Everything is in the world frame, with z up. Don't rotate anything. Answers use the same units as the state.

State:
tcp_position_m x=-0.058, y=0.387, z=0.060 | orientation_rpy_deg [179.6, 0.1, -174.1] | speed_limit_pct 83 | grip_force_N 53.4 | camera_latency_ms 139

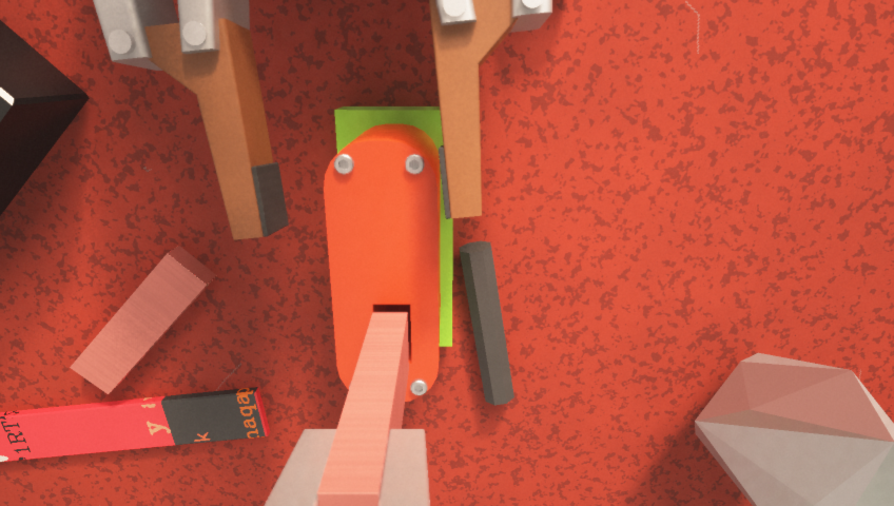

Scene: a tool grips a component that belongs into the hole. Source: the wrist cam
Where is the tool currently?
x=-0.058, y=0.387, z=0.060
